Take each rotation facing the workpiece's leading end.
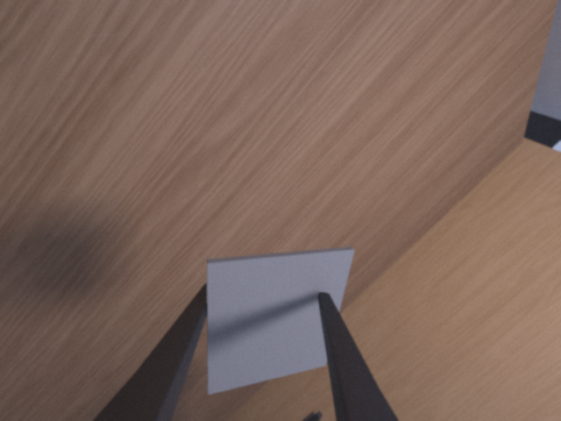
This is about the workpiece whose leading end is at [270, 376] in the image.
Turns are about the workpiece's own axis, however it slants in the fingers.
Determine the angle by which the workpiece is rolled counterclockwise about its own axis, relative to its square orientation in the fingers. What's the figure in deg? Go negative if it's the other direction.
-18.7
